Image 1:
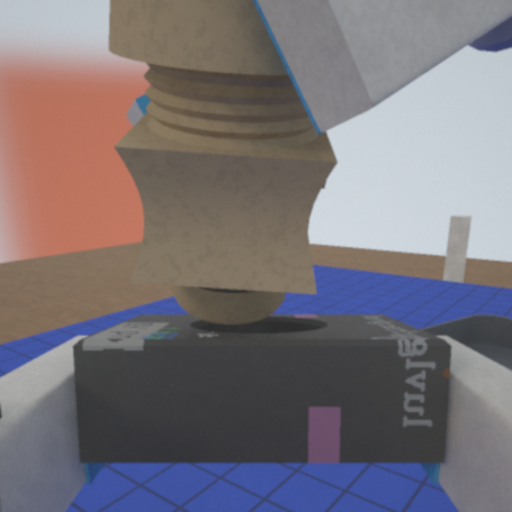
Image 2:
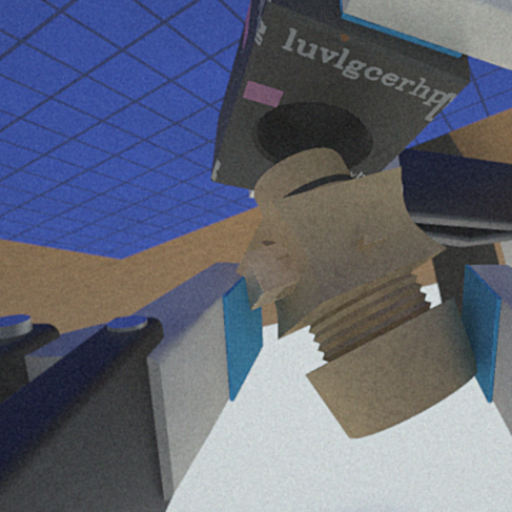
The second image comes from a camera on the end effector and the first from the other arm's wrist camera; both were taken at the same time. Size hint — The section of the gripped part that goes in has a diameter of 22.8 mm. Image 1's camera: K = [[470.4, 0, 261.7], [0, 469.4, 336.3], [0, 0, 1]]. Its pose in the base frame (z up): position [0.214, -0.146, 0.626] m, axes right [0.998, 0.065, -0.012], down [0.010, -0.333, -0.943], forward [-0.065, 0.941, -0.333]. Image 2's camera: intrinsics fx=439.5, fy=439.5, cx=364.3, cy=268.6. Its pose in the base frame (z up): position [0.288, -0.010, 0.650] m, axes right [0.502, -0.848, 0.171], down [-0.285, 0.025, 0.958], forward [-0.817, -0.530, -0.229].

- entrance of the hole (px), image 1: (258, 323)
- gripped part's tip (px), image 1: (229, 293)
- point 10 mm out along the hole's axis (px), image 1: (258, 274)
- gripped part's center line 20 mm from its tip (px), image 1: (232, 199)
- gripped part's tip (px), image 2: (296, 175)
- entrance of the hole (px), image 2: (313, 142)
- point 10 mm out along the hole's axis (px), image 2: (312, 180)
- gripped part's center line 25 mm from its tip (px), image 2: (344, 267)
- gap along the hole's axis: 6 mm
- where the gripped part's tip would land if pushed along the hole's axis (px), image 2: (297, 154)
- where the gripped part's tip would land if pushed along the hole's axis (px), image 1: (230, 322)
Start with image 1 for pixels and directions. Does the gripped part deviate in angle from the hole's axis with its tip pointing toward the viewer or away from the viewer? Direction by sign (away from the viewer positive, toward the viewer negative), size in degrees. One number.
28
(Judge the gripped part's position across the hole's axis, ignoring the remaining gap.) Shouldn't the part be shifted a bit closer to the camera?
Yes
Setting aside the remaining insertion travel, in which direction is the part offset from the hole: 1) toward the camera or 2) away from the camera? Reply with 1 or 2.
2
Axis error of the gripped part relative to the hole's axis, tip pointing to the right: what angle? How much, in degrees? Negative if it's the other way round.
-3
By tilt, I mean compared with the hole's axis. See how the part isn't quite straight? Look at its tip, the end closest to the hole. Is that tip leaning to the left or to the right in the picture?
Left
